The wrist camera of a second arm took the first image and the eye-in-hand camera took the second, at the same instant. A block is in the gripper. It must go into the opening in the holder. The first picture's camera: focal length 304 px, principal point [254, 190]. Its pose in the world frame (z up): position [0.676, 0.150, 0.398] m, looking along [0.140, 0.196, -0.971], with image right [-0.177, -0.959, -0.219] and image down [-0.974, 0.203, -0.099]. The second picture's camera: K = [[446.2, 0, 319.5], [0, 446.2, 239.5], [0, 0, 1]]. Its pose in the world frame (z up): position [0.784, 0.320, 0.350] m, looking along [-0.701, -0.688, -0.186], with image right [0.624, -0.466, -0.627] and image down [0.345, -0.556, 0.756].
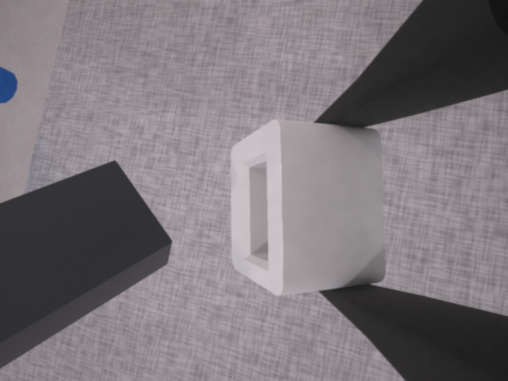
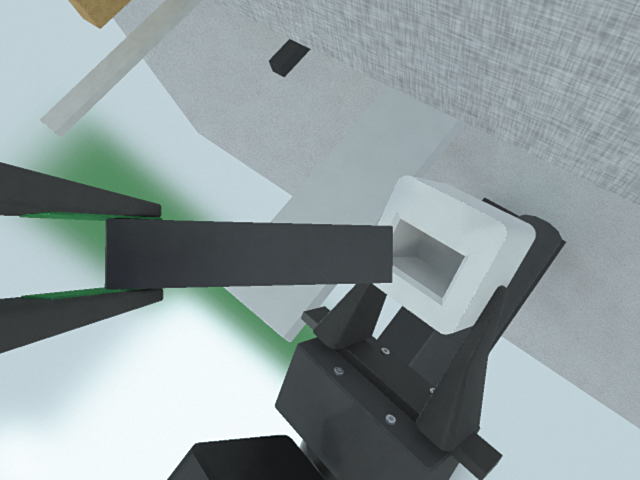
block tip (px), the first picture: [143, 213]
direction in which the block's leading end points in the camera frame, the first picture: [0.73, -0.42, 0.54]
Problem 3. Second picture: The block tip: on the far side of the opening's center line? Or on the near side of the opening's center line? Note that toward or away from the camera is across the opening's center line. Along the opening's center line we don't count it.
near side
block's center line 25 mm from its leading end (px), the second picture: [302, 253]
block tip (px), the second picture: [371, 253]
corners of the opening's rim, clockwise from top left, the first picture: [244, 167], [264, 159], [265, 263], [245, 254]
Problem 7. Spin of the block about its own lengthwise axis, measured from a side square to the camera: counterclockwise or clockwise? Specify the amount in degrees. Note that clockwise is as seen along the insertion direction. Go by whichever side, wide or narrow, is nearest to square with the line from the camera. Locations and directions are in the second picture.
clockwise, 1°
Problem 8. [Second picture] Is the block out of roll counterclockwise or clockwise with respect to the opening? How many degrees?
counterclockwise, 28°
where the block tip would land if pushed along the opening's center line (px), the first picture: [251, 210]
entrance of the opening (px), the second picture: [418, 257]
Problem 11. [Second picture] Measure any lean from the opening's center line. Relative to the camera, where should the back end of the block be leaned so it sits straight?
Toward the camera
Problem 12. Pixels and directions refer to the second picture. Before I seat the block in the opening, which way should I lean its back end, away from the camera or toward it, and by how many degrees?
Toward the camera, by 29 degrees.
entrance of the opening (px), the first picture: [254, 210]
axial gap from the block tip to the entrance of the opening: 35 mm
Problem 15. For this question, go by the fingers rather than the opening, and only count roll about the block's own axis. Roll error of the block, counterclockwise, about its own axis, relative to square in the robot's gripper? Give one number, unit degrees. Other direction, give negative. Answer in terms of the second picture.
-1
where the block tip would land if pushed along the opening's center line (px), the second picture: [420, 251]
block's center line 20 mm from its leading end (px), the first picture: [75, 247]
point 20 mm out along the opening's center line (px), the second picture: [392, 258]
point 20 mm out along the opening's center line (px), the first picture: [195, 212]
